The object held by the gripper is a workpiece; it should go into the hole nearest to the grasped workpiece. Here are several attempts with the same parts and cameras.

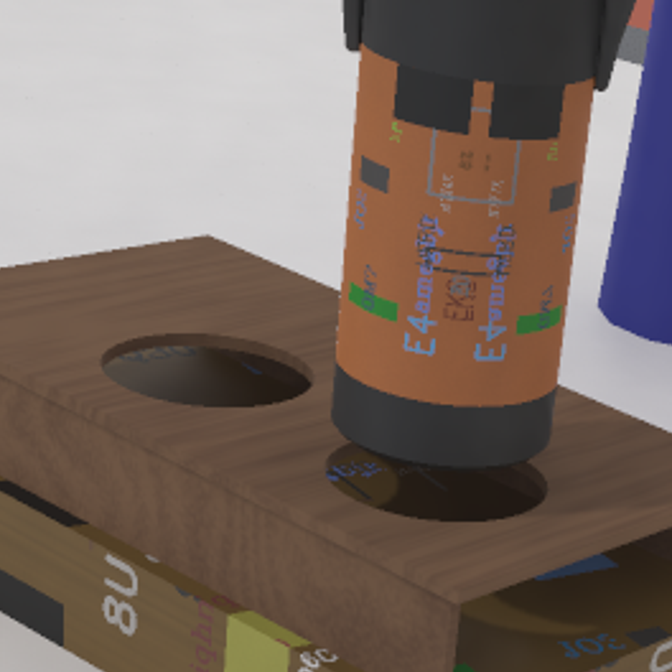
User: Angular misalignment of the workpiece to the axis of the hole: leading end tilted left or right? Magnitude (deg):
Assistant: 0°
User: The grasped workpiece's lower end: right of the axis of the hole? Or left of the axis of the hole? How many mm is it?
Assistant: left, 0.3 mm
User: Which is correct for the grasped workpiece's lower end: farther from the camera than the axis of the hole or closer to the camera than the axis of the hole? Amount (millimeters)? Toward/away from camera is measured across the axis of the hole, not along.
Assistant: closer, 0.5 mm
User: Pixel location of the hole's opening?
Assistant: (437, 476)

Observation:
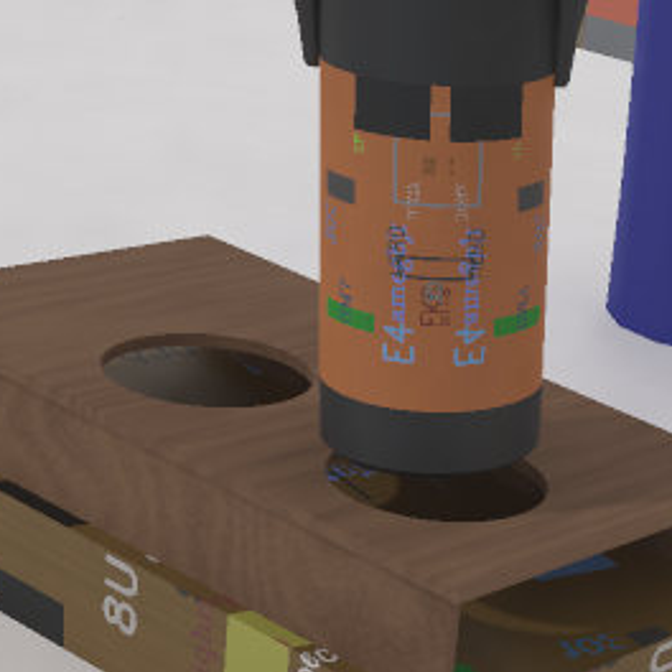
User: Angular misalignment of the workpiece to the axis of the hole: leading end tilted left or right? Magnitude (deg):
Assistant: right, 4°
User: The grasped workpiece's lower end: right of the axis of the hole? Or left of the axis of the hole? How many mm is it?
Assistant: left, 2.5 mm
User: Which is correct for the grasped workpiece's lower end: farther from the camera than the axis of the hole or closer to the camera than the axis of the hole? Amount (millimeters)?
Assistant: closer, 0.5 mm
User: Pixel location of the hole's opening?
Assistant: (437, 476)

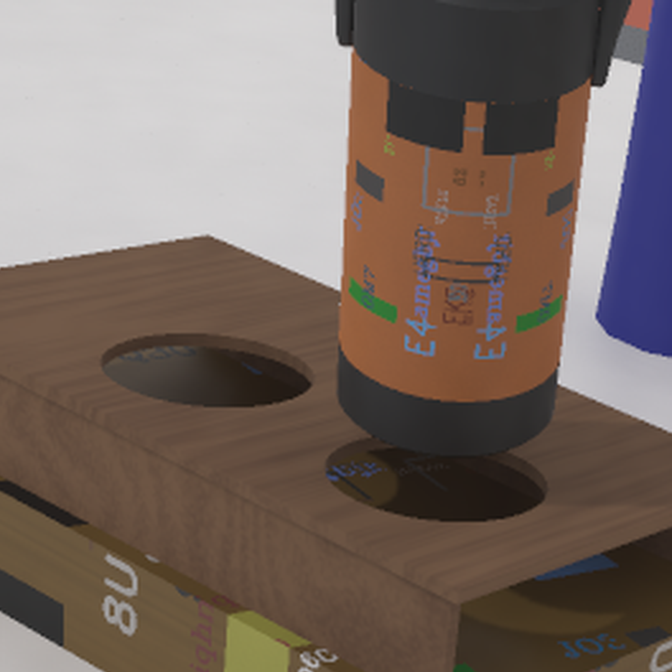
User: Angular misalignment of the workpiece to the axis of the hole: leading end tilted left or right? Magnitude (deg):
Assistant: right, 1°
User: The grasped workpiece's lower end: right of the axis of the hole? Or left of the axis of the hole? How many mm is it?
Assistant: right, 0.2 mm
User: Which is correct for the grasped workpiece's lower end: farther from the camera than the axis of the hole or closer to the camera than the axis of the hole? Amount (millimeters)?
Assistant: farther, 6.7 mm
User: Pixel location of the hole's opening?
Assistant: (437, 476)
